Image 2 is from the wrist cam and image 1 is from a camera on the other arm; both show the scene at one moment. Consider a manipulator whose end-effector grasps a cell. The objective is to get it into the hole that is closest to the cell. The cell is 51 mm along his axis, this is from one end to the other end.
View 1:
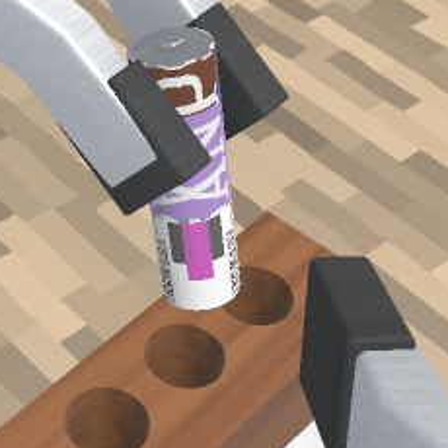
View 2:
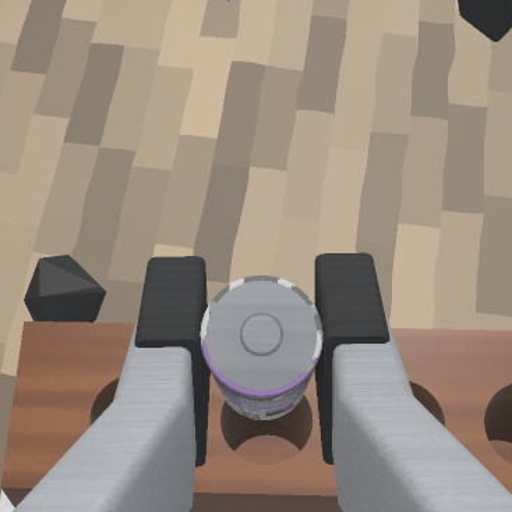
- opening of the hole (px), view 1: [184, 355]
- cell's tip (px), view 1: [201, 287]
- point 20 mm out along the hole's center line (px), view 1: [198, 288]
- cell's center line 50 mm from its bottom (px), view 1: [170, 45]
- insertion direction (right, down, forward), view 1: [-0.03, 0.71, 0.70]
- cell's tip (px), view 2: [262, 374]
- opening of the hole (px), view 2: [266, 419]
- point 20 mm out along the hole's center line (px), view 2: [265, 376]
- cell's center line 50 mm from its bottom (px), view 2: [261, 335]
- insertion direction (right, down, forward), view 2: [0.03, 0.51, 0.86]
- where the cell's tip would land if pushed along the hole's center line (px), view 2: [263, 418]
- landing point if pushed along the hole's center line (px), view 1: [187, 354]
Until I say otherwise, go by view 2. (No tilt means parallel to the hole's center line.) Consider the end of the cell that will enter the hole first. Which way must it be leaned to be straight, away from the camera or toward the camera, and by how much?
Toward the camera, 17°
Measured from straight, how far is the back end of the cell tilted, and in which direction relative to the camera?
17°, toward the camera
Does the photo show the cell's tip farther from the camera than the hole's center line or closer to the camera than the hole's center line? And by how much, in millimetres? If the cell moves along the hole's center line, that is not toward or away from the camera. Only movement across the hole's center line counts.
farther, 0.2 mm
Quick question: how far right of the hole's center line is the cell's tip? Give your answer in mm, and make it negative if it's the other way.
-0.5
